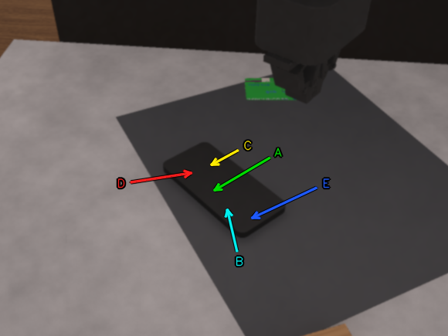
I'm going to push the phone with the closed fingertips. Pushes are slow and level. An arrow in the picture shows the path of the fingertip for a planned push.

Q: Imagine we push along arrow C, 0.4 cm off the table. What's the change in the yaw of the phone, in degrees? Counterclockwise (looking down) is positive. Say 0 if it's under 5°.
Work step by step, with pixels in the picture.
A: The push goes from (237, 150) to (211, 164).
In the picture, it goes mostly left.
The center of mass is at (221, 186).
The push's line passes above the center of mass.
Pushing left, above the center of mass, turns it counterclockwise.
Answer: 21
